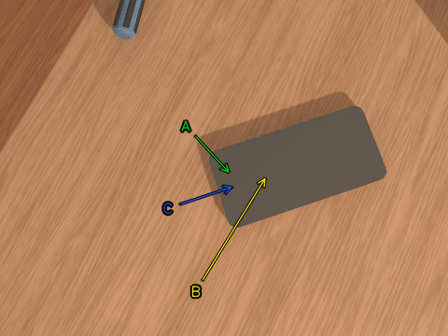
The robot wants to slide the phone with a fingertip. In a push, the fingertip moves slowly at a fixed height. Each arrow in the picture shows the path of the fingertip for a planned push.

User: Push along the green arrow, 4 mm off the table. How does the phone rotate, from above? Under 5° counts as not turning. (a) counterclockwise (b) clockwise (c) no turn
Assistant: a
